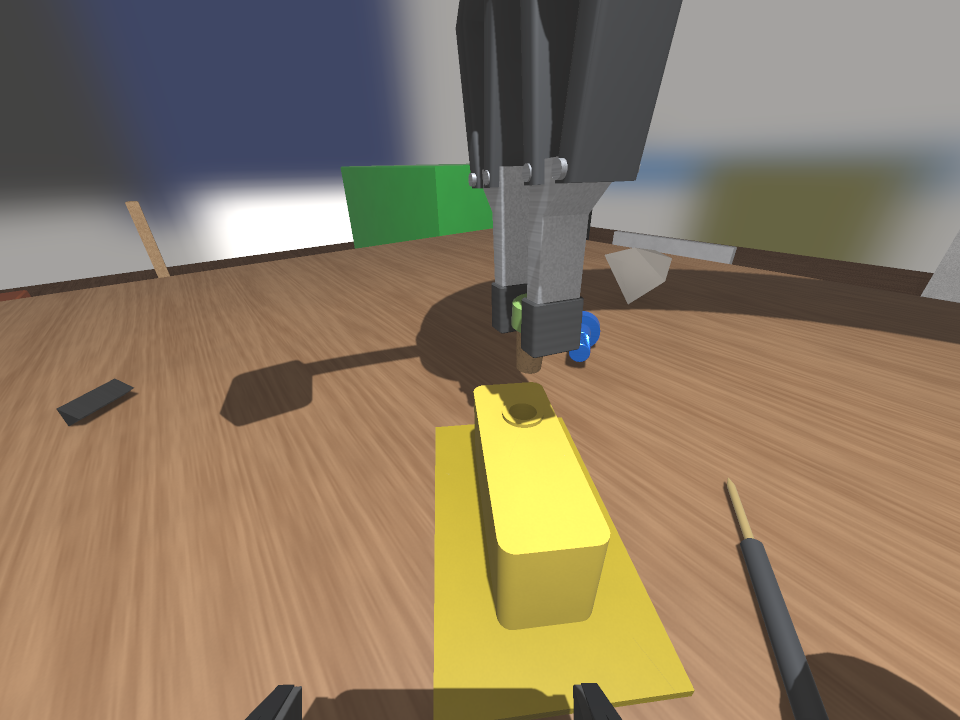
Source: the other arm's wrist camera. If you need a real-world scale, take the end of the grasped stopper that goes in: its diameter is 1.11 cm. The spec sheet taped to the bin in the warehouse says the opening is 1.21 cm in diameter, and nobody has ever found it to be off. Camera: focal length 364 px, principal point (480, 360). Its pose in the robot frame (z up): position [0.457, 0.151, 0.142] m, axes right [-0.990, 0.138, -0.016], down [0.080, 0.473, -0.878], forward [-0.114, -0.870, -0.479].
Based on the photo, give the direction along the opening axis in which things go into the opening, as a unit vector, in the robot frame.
[0.00, 0.00, -1.00]
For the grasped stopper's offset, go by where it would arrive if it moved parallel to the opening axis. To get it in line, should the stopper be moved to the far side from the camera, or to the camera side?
To the far side from the camera, 3 mm.
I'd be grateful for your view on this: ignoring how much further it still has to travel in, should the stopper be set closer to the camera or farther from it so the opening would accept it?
farther
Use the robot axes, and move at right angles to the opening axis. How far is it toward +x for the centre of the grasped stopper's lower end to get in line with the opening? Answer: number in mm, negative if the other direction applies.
1
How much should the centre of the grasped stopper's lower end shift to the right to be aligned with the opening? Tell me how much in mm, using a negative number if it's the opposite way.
-1
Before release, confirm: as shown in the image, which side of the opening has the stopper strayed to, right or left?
Right
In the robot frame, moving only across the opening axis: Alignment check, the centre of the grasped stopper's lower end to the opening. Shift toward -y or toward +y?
-y
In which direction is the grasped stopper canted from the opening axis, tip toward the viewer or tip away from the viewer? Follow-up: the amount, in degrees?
away, 4 degrees
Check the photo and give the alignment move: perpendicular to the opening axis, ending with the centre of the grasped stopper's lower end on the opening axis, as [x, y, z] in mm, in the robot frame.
[0.6, -3.0, 0.0]
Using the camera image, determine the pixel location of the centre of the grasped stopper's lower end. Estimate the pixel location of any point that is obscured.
(528, 366)
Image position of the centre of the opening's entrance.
(522, 411)
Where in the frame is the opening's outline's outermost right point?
(536, 412)
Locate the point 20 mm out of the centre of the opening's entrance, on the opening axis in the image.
(524, 371)
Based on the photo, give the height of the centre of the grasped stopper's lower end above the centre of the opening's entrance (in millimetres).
24 mm
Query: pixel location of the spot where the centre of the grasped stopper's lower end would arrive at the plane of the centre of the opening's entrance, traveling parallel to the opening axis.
(525, 415)
